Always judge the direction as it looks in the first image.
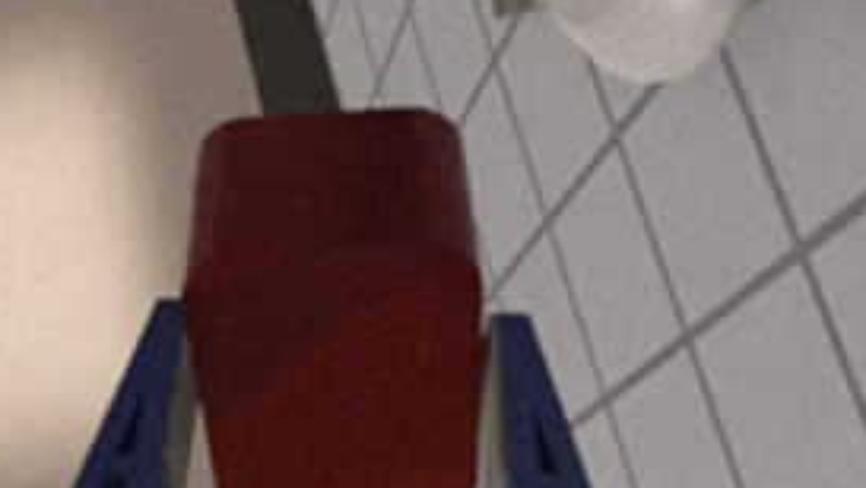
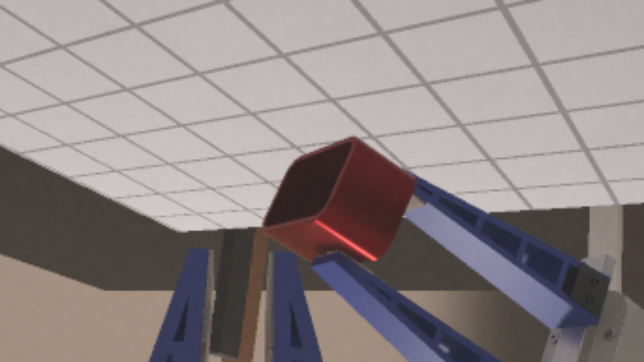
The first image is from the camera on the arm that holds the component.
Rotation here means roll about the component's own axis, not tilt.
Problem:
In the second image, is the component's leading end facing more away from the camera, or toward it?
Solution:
Toward

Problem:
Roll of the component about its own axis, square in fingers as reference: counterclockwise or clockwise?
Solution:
Counterclockwise

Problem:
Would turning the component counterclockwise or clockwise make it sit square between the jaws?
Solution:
Clockwise
